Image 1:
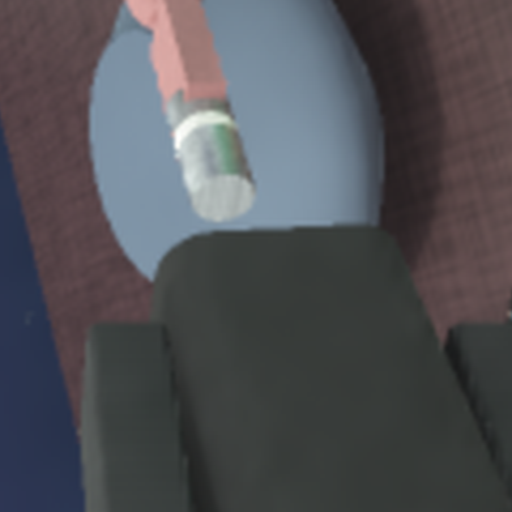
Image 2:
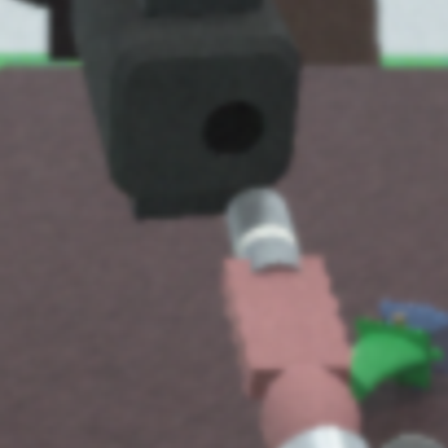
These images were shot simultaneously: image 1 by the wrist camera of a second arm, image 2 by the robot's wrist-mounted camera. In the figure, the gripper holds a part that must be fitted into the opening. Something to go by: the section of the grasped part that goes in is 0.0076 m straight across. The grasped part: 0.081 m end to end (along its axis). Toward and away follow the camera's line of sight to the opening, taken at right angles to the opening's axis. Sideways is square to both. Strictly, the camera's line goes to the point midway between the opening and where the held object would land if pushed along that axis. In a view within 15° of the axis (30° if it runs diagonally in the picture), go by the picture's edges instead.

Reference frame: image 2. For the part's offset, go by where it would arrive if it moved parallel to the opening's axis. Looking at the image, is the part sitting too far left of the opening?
Yes
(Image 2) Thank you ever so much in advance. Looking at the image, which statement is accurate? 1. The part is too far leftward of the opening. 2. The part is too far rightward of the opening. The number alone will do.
1
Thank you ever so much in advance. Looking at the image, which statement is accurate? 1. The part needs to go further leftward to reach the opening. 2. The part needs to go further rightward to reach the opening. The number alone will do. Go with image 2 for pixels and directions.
2
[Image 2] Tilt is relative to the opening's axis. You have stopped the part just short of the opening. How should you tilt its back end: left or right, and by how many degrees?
Right, 3.4°
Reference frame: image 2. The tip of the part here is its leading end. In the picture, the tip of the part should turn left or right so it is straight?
left
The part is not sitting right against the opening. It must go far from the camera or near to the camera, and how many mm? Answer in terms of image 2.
Far from the camera, by 0.9 mm.
